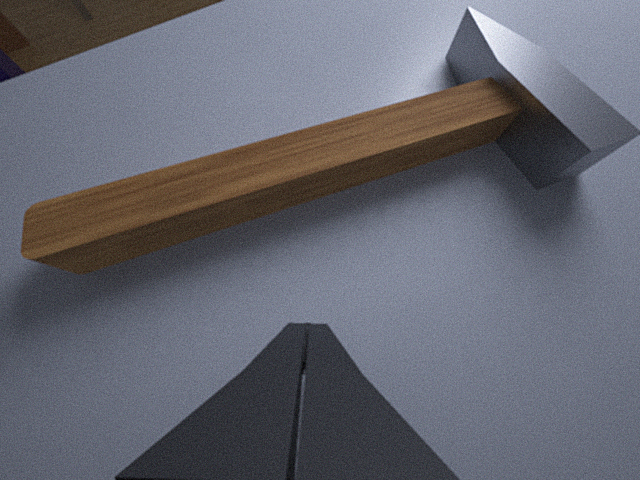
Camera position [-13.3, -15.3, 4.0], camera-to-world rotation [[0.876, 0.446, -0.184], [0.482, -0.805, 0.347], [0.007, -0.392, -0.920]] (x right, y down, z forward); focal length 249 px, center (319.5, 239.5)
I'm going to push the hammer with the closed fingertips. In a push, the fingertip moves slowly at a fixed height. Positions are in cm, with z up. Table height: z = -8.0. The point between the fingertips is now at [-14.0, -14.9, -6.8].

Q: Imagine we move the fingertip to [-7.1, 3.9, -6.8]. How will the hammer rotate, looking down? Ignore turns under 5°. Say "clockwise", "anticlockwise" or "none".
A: anticlockwise

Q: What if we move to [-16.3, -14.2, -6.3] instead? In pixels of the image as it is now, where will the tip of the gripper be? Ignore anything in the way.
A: [266, 283]

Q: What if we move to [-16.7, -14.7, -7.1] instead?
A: [256, 293]
